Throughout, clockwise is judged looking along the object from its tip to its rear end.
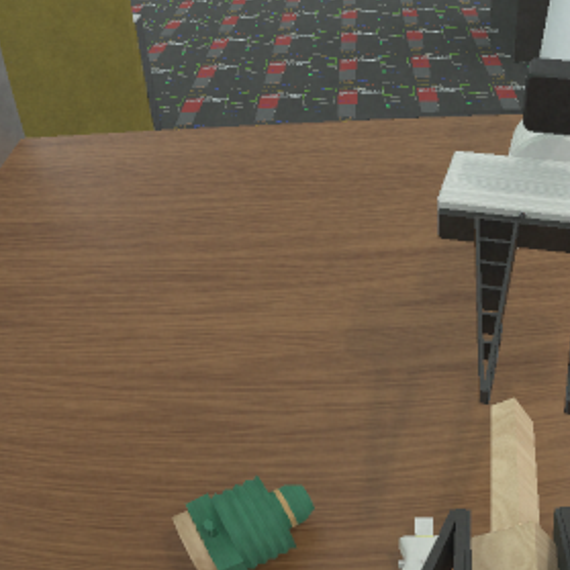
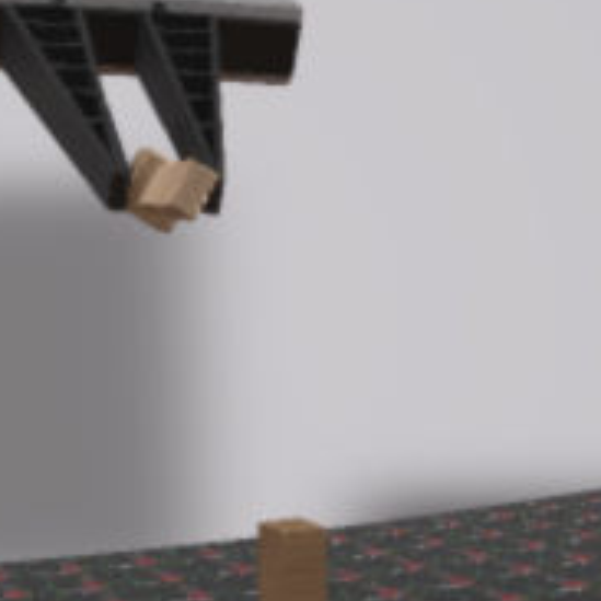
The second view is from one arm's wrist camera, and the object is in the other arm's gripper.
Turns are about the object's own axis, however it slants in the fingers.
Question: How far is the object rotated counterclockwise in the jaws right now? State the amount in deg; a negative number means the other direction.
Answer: -28.8
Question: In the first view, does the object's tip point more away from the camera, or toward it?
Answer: Away
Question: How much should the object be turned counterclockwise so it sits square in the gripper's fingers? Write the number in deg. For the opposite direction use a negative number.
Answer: +28.8
